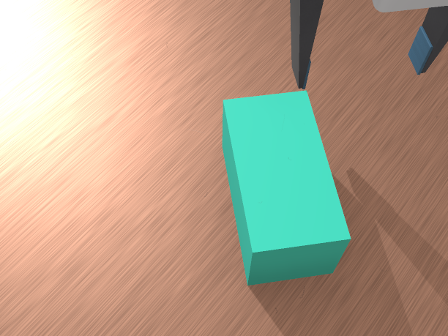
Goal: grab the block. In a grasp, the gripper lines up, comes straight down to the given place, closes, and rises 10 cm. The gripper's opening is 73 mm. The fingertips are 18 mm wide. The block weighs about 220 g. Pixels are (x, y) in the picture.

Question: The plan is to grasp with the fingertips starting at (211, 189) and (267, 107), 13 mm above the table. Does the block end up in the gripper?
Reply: No.
